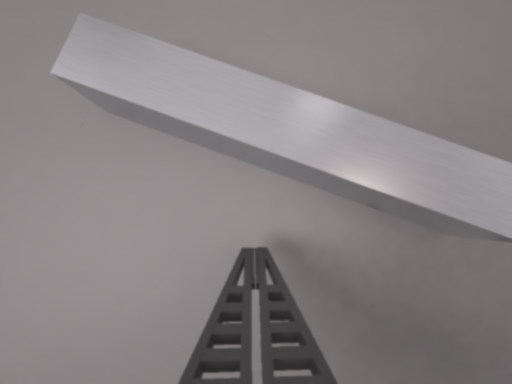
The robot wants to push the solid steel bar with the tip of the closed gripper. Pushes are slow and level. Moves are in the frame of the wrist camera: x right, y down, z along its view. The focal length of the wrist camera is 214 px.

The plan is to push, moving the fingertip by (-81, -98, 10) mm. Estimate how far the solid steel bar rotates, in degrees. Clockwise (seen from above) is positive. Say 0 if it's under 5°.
11

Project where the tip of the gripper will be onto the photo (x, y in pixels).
(84, 39)

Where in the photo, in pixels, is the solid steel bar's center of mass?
(287, 138)

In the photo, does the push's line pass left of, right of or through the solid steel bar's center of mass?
Left of it
